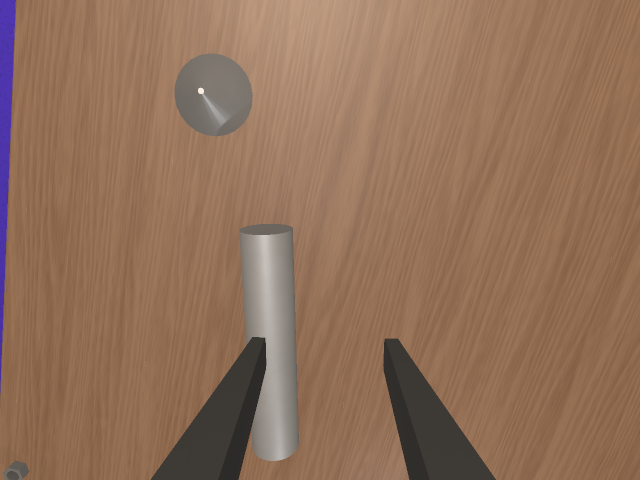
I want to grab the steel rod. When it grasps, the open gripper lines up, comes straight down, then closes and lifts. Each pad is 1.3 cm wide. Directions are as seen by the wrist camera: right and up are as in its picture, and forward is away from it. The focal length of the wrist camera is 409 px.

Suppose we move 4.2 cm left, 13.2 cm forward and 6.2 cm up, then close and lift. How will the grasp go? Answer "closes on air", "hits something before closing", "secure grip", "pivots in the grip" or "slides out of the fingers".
closes on air

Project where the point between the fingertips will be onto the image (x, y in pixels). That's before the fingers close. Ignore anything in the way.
[262, 213]

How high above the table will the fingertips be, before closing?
2.4 cm

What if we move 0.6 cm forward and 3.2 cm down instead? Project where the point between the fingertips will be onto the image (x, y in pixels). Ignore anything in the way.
[324, 427]

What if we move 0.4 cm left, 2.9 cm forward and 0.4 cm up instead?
[315, 326]

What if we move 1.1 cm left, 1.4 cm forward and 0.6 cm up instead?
[297, 328]

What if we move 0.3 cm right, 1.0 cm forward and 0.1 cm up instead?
[332, 342]
